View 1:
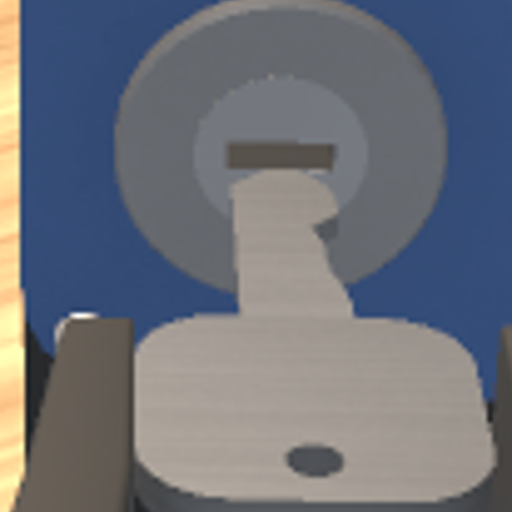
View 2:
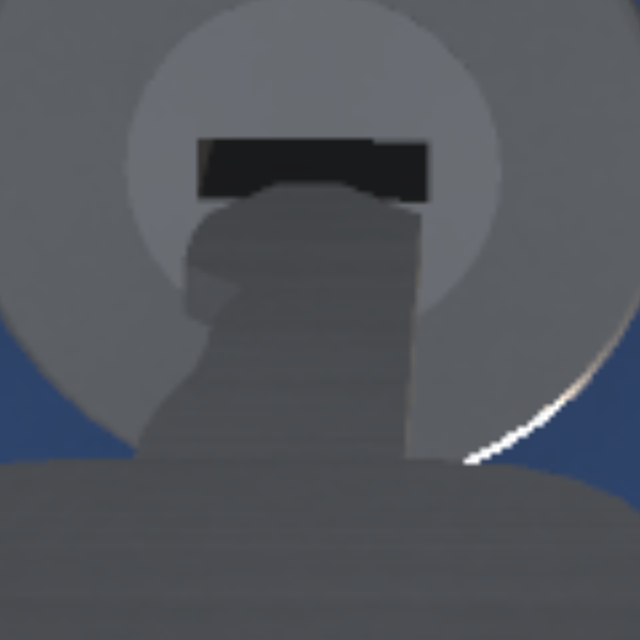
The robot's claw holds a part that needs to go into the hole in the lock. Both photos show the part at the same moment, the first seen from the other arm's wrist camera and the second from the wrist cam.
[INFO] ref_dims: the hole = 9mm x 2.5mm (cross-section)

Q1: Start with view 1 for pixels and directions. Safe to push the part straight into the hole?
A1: Yes. It's lined up and straight, so guide it straight in.
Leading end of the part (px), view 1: (281, 180)
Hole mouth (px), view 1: (280, 155)
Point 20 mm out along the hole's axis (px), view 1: (292, 271)
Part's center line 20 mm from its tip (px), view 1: (294, 300)
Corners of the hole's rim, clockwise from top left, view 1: (227, 141), (335, 143), (333, 170), (226, 168)
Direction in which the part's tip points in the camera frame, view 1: [0.06, -0.40, 0.91]
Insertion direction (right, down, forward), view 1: [0.06, -0.40, 0.91]
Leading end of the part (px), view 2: (310, 210)
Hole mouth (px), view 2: (313, 170)
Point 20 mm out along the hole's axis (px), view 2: (281, 380)
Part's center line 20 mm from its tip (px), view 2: (276, 434)
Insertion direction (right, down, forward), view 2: [0.01, -0.27, 0.96]
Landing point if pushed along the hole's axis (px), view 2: (316, 169)
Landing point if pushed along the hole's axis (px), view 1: (279, 156)
